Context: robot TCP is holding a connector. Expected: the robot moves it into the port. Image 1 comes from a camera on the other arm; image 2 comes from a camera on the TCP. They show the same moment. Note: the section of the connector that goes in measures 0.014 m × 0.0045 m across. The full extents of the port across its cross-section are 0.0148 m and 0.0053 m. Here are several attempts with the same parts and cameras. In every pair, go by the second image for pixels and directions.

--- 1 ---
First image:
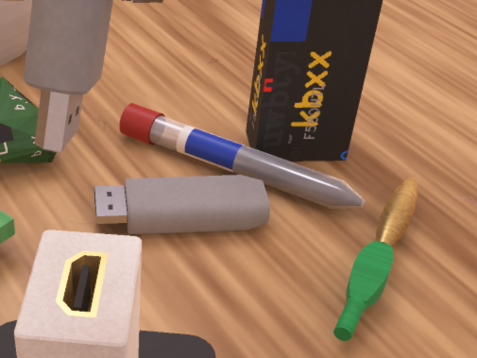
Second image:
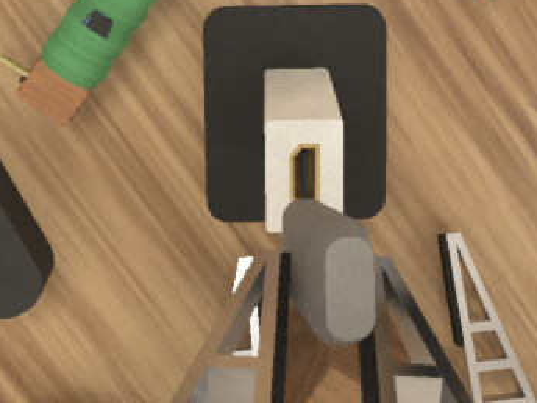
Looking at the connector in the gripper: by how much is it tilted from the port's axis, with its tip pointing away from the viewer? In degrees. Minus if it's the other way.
+19

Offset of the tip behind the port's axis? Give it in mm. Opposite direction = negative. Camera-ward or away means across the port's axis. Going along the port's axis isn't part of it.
+1

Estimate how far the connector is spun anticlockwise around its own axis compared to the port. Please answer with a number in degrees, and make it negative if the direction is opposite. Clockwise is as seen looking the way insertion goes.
-2
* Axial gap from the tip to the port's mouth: 31 mm

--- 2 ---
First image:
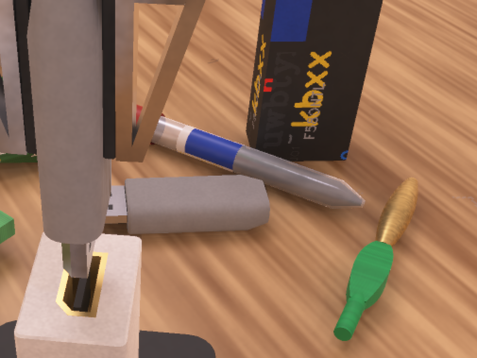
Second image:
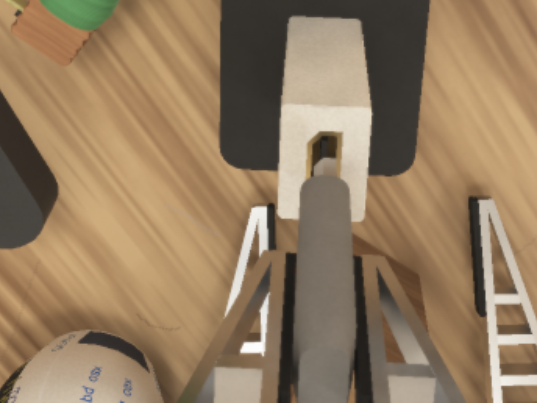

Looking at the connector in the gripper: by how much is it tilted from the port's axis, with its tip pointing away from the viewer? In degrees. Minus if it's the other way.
0

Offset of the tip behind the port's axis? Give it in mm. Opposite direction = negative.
0

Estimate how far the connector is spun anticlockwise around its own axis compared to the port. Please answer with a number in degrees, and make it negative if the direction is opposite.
0
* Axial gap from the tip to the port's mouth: 7 mm

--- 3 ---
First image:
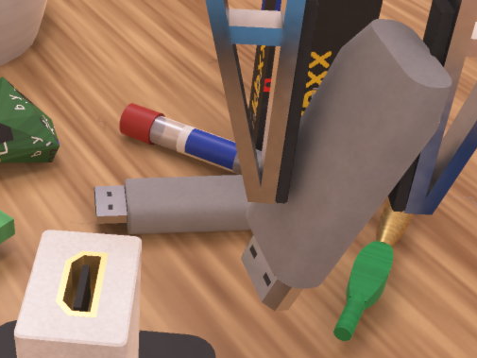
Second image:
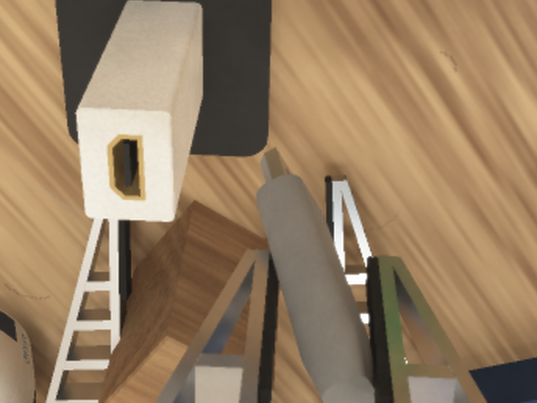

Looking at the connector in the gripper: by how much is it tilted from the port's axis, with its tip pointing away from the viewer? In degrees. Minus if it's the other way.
-2

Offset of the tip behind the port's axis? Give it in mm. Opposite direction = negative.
-8

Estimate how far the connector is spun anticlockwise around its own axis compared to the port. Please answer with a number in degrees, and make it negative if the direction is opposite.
+25
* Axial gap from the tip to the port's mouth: 2 mm
